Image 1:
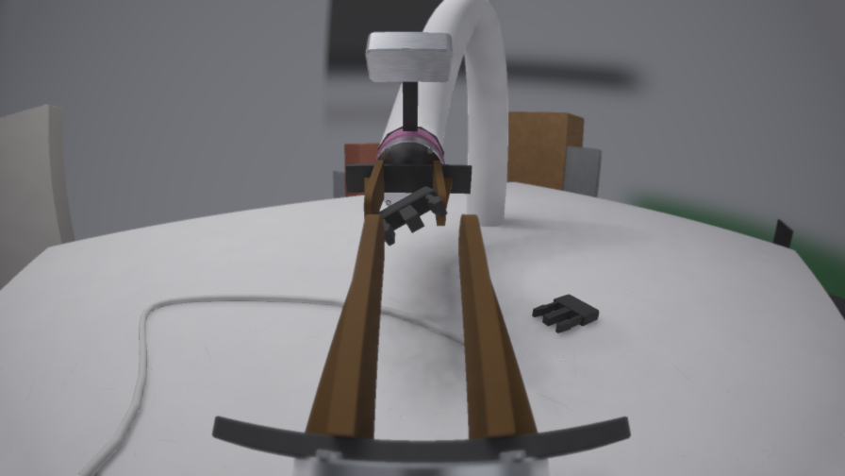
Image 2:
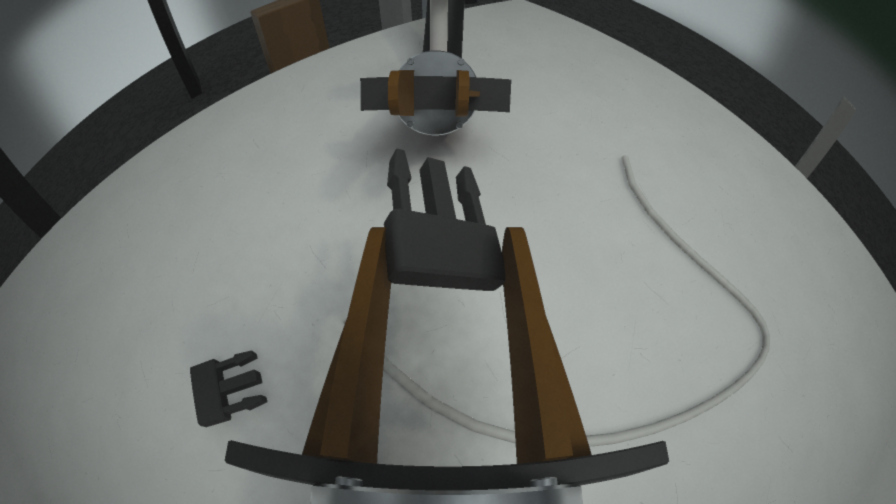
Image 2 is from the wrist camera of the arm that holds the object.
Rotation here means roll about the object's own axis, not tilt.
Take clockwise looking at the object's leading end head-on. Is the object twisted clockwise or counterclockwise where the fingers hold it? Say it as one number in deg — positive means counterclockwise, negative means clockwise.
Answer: 28
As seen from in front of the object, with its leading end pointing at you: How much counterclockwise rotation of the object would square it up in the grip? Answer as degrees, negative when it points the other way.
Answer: -28
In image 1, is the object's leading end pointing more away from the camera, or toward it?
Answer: Toward
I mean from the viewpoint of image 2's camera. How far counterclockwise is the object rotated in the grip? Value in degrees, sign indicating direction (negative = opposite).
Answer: -28
